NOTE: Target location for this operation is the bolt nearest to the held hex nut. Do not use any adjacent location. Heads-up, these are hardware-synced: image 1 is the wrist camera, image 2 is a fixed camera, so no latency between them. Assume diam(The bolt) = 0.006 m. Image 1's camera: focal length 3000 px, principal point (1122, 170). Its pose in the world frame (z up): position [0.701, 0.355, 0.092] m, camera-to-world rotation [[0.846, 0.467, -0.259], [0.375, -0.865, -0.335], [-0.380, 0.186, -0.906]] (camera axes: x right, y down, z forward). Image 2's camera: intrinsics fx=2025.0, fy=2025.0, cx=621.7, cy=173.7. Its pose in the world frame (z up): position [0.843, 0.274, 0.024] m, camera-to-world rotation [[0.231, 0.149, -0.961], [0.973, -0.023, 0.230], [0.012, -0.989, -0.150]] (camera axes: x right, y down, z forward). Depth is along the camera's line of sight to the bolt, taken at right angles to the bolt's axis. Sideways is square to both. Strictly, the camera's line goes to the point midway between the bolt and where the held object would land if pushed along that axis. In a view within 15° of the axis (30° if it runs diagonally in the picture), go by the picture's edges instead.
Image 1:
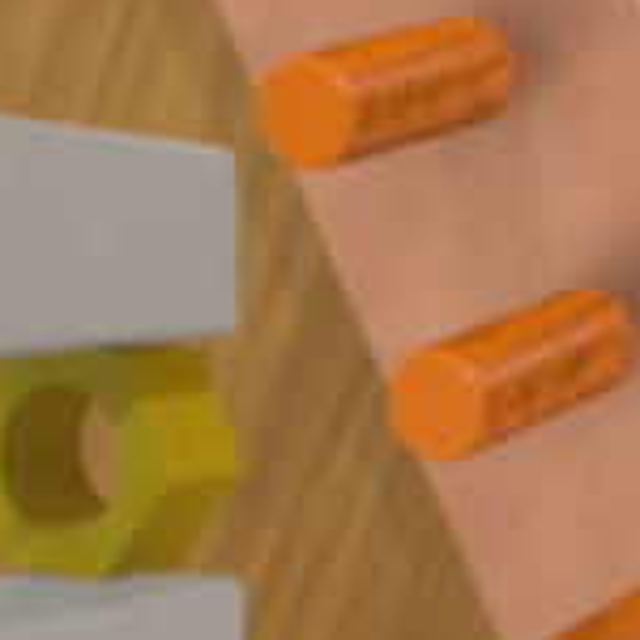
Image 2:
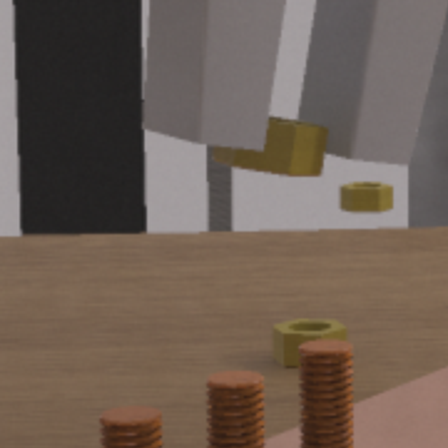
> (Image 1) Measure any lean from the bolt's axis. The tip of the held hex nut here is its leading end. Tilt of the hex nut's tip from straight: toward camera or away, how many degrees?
Away, 5.2°
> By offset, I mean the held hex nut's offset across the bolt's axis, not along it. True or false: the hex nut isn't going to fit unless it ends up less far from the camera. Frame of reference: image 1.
False
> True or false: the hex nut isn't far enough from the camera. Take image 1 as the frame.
True
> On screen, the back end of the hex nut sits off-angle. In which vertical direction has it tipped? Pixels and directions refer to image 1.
Up
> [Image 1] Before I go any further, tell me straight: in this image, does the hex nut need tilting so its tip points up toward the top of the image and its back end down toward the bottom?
Yes
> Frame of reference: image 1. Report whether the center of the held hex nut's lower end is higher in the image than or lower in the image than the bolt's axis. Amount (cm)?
Higher, 0.4 cm
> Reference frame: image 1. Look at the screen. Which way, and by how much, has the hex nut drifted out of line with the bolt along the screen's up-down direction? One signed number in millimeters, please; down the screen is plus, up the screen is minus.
-4 mm
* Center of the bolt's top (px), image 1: (433, 407)
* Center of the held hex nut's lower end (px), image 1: (140, 446)
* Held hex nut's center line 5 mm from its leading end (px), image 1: (60, 458)
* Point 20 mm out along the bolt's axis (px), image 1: (162, 526)
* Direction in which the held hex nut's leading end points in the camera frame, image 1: [0.36, -0.01, 0.93]
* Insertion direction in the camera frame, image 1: [0.38, -0.19, 0.91]
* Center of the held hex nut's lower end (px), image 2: (266, 169)
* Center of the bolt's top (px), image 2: (234, 377)
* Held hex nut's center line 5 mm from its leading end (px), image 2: (274, 120)
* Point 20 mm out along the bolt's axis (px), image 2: (231, 182)
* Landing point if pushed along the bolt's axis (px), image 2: (269, 371)
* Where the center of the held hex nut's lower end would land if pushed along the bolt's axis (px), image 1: (429, 331)
